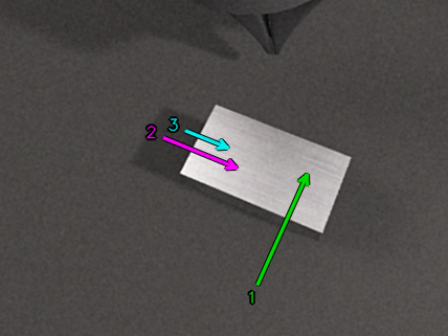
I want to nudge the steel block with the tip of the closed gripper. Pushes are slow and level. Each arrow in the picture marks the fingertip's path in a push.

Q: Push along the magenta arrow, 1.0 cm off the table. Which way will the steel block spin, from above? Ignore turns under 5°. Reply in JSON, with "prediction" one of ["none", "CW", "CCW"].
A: {"prediction": "none"}
